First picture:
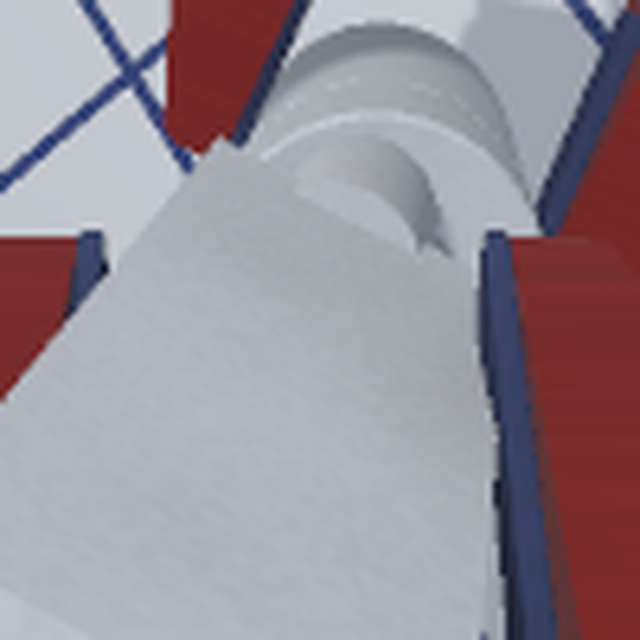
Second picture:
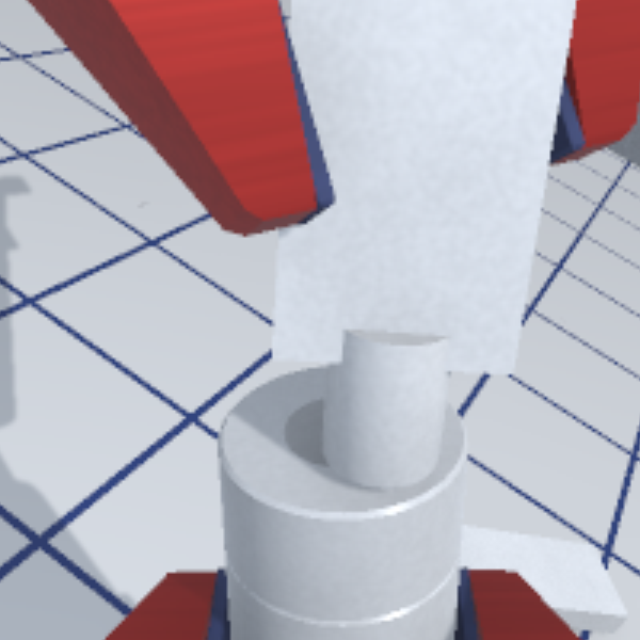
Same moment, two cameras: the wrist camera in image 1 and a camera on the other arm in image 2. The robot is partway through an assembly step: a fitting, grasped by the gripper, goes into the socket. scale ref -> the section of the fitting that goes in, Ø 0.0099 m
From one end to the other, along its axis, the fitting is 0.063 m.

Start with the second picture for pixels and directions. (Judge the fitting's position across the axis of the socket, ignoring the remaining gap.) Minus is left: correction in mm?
-3.1 mm
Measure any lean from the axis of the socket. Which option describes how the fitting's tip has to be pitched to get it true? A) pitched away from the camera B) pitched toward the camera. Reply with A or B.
A
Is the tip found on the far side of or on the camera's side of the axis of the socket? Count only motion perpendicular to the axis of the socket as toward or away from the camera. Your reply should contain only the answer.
camera's side
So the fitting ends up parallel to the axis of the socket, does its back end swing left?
yes
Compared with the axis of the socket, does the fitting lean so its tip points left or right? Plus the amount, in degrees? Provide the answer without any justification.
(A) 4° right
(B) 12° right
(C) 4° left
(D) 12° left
C
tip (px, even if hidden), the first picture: [360, 211]
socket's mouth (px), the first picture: [376, 289]
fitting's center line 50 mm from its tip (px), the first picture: [212, 577]
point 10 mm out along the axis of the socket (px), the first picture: [375, 341]
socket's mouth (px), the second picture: [343, 430]
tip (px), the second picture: [379, 453]
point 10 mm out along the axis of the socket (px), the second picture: [343, 331]
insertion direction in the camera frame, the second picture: [-0.01, 0.91, 0.41]
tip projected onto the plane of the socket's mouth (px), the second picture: [379, 459]
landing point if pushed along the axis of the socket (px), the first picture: [360, 209]
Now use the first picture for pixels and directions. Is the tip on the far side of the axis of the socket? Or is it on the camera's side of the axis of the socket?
camera's side
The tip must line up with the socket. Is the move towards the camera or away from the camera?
away
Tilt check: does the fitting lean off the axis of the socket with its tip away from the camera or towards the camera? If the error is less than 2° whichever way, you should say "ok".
ok
